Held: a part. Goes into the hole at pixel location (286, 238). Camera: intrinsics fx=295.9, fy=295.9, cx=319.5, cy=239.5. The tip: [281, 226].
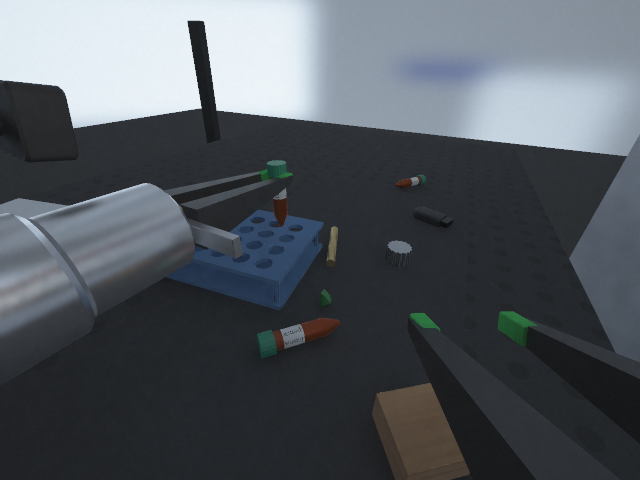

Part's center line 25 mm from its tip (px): [279, 202]
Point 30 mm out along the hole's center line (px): [285, 210]
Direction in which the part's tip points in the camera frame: [0.01, 0.87, 0.50]
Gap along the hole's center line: 9.7 mm
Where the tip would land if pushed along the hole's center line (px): [282, 234]

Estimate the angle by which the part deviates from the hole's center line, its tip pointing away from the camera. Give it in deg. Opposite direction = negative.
-2

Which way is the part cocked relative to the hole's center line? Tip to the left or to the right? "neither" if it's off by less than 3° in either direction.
neither

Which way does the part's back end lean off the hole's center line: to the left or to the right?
Left

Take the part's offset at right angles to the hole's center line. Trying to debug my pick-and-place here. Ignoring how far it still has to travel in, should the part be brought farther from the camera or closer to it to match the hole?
Closer
